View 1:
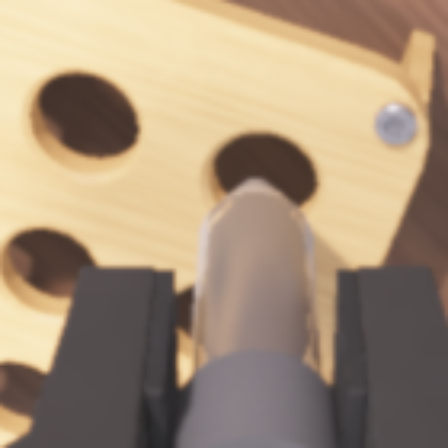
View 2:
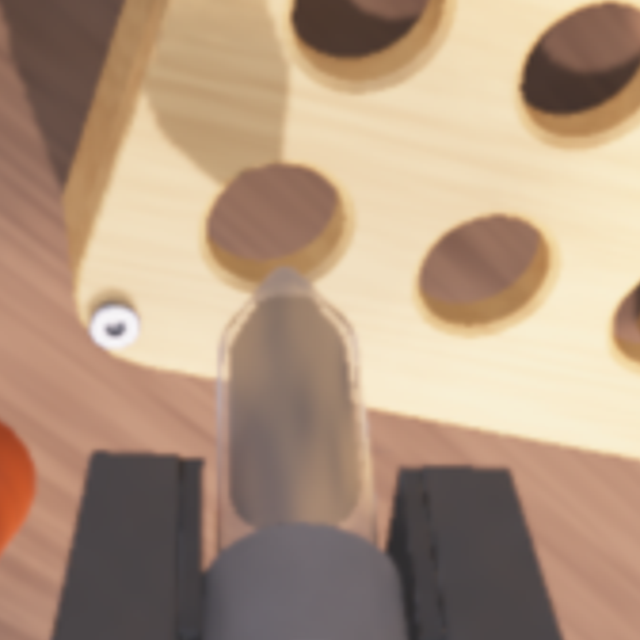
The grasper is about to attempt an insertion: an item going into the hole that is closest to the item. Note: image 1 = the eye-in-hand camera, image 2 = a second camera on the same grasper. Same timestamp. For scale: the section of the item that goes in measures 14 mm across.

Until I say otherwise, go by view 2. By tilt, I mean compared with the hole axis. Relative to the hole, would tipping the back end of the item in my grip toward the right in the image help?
Yes

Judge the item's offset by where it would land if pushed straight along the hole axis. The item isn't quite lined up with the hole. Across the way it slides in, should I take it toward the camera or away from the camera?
toward

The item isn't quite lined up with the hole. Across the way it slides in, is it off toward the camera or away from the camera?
away

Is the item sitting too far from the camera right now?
Yes

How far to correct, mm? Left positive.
-0.7 mm

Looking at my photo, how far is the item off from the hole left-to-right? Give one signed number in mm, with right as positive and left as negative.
-0.7 mm

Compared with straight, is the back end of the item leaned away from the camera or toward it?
Toward the camera
